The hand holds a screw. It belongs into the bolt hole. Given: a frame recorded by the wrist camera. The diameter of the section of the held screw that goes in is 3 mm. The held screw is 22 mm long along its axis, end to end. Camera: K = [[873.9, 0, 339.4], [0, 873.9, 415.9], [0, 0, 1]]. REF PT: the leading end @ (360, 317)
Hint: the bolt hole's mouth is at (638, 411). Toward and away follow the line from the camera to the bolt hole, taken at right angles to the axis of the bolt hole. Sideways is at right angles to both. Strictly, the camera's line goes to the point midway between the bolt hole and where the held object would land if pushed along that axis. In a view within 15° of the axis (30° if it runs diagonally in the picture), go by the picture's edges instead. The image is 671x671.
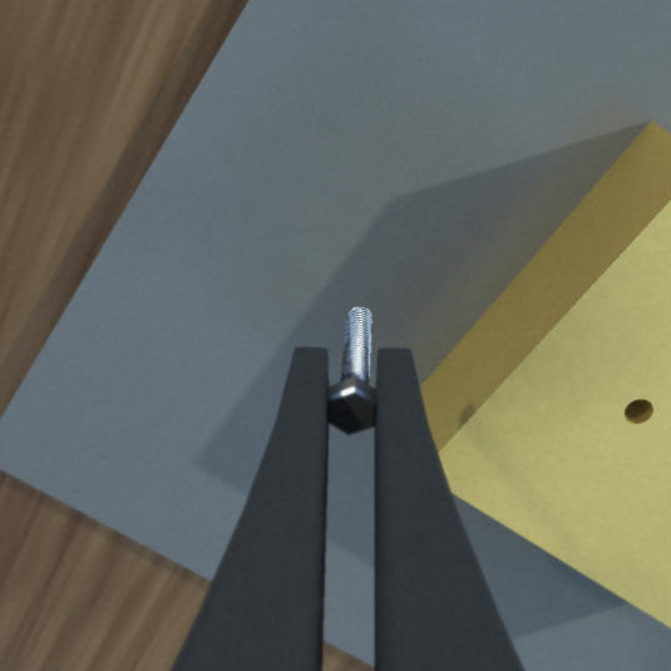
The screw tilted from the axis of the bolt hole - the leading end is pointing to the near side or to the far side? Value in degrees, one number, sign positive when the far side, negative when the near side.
+1

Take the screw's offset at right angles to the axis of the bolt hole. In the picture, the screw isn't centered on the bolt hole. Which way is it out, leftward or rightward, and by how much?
Leftward, 28.8 mm

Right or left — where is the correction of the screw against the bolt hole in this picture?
Right

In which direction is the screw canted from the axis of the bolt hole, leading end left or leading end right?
Right

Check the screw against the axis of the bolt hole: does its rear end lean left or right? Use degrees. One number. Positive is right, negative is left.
-2

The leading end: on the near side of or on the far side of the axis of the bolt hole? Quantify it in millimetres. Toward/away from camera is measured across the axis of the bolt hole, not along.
Near side, 29.4 mm
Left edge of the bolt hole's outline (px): (624, 415)
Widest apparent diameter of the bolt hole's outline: 30 px
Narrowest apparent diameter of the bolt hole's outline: 24 px
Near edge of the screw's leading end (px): (355, 306)
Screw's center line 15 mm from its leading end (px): (354, 377)
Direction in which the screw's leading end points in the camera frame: [0.06, -0.50, 0.87]
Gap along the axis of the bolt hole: 8.4 mm
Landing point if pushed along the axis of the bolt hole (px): (360, 290)
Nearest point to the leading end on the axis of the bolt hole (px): (657, 445)
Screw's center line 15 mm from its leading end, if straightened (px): (360, 378)
